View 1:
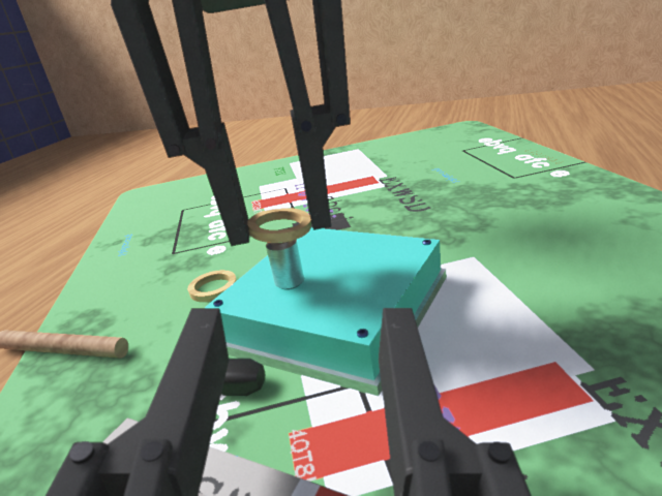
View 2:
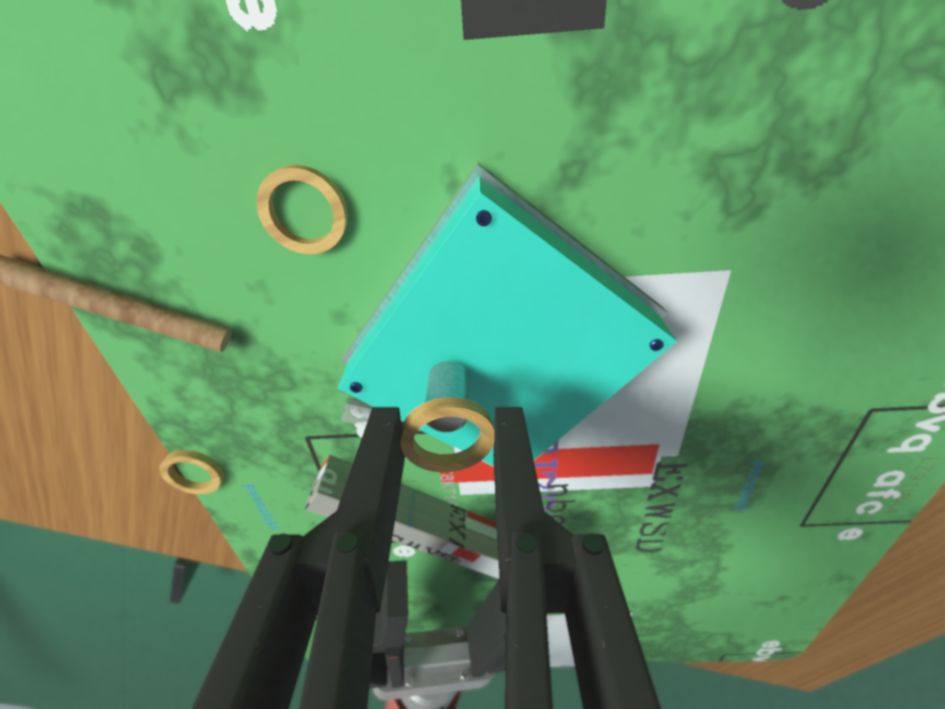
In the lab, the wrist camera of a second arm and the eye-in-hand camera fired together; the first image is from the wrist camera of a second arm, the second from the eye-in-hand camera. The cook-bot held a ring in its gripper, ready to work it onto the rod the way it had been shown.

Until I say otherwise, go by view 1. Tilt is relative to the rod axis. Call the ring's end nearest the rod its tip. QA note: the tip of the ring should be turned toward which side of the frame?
Right
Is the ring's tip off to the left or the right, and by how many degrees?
The left, 6°
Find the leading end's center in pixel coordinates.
[280, 229]
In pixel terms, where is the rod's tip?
[280, 239]
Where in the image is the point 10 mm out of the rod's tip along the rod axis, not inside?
[276, 220]
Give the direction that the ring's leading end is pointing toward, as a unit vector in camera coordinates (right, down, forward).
[0.04, 0.88, 0.47]
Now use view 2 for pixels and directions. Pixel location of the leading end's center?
[447, 430]
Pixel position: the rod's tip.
[445, 420]
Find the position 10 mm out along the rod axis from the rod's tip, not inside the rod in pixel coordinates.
[443, 442]
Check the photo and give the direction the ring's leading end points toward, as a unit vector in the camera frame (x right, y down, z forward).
[-0.11, -0.59, 0.80]
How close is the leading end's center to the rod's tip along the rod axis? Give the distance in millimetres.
5.3 mm
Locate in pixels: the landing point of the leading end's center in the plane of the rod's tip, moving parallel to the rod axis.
[448, 419]
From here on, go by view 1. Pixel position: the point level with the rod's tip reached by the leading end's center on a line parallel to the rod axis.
[282, 238]
